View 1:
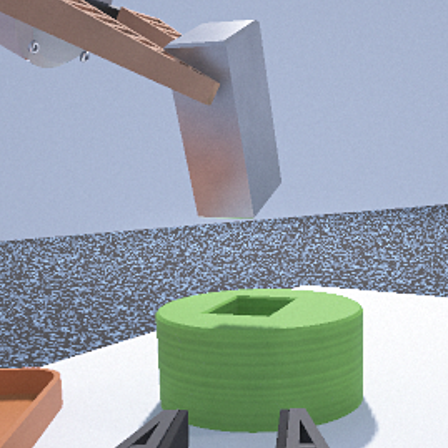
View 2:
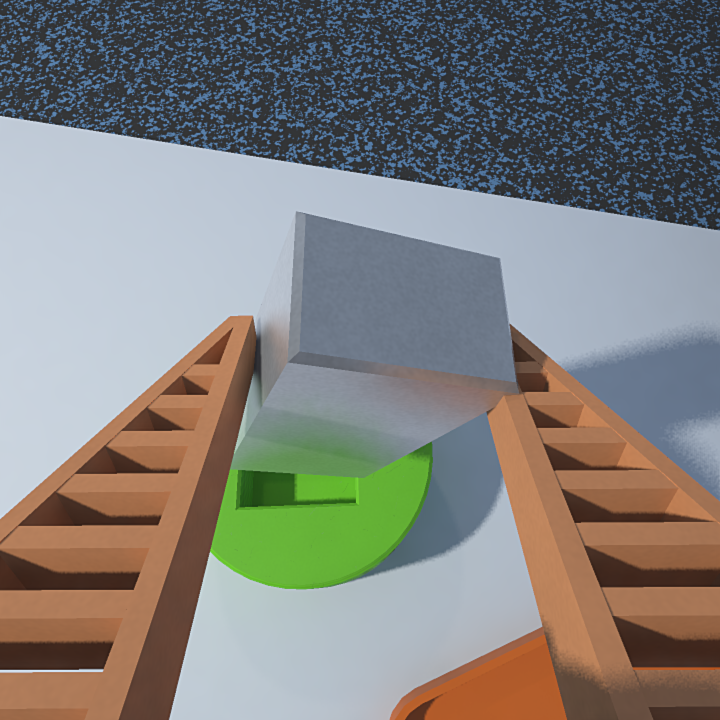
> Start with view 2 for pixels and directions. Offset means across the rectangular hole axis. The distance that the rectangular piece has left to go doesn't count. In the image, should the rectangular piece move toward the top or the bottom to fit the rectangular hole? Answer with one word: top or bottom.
top

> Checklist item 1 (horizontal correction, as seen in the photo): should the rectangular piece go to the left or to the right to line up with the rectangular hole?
Left

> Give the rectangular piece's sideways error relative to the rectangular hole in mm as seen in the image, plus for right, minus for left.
+5.6 mm

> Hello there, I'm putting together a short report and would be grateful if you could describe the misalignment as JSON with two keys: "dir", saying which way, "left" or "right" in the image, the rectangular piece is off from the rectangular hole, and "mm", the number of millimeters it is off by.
{"dir": "right", "mm": 5.6}

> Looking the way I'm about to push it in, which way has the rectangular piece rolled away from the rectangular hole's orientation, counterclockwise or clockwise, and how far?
Clockwise, 1.8°.

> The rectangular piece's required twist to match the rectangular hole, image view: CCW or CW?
CCW

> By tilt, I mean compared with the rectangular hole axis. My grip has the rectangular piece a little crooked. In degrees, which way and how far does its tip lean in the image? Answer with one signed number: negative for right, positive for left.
20.7°

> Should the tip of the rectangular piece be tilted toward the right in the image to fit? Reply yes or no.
yes
